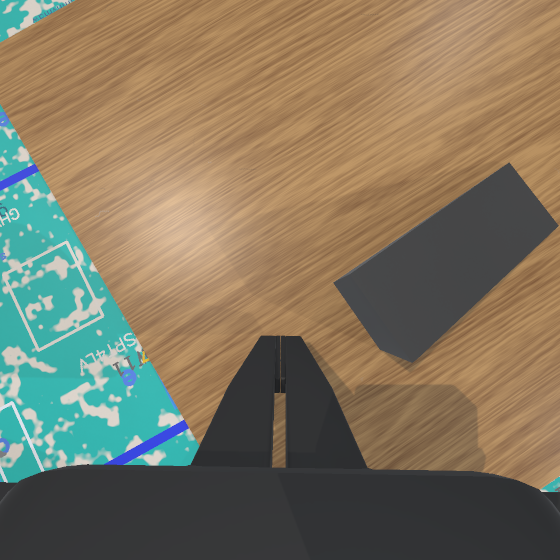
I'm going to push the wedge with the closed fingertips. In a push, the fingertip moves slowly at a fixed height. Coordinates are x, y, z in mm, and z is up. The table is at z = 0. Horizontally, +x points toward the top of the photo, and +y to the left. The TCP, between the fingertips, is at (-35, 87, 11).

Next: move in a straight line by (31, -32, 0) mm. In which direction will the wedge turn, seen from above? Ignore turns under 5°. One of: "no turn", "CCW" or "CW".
CW
